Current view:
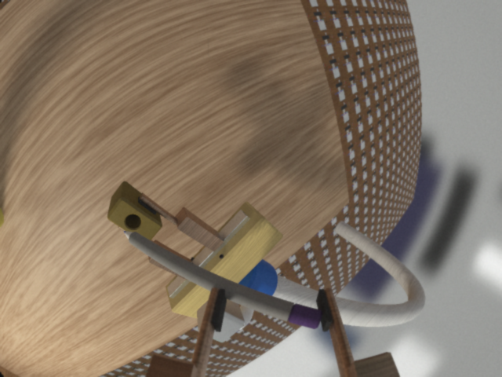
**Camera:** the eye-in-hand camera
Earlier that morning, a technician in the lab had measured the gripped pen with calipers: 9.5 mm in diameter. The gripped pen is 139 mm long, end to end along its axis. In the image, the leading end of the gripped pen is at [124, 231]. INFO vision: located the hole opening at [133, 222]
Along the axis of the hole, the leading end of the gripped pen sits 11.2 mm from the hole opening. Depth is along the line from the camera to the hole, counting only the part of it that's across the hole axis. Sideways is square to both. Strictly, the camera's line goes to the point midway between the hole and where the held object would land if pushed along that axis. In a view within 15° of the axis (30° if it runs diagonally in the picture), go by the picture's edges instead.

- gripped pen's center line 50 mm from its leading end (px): [167, 258]
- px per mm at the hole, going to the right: 1.2
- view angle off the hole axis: 32.2 degrees
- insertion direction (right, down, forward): [-0.54, -0.39, 0.74]
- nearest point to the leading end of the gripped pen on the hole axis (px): [133, 230]
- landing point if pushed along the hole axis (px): [124, 223]
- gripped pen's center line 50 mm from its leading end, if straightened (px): [125, 282]
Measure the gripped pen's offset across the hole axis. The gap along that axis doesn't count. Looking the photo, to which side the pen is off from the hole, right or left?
Left
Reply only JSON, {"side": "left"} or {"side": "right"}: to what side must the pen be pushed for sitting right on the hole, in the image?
{"side": "right"}
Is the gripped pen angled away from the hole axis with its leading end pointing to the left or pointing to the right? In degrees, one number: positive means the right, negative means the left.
-31.8
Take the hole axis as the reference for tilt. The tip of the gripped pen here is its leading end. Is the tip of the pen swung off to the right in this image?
No.
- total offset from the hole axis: 7.6 mm
